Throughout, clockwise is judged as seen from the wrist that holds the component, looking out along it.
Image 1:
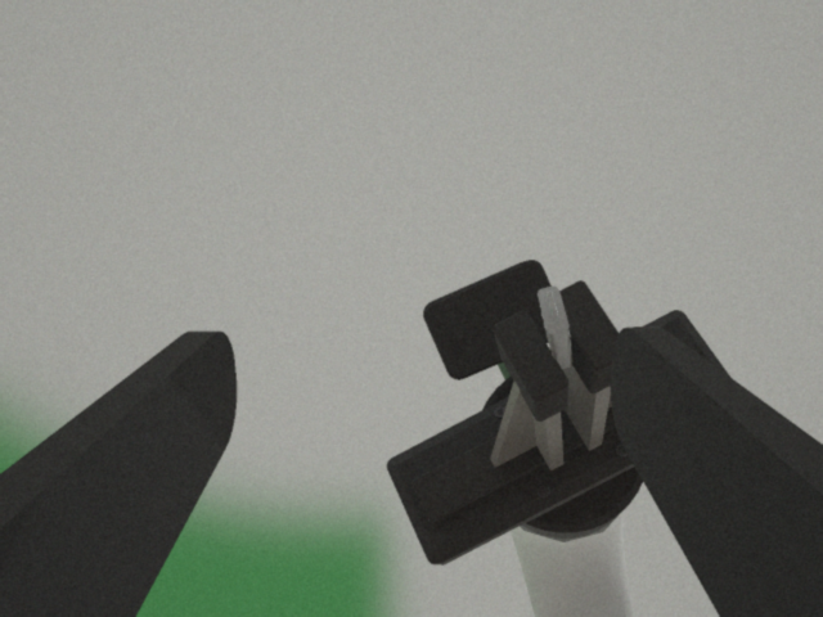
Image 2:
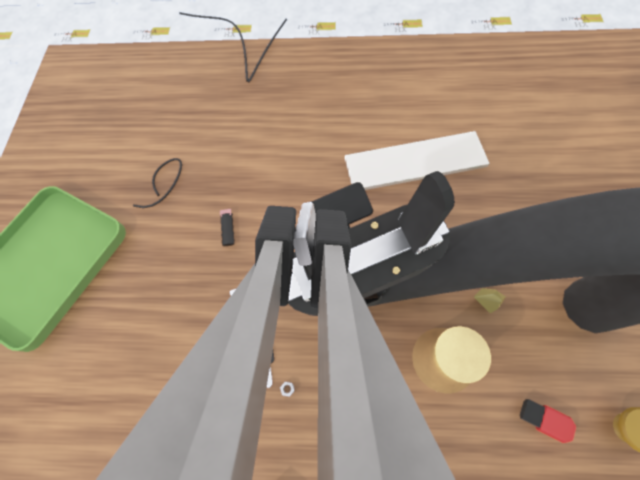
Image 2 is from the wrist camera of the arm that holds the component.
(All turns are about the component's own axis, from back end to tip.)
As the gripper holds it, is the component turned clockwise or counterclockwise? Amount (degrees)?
16° counterclockwise
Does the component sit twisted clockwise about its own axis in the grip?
No
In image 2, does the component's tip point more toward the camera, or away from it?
Away
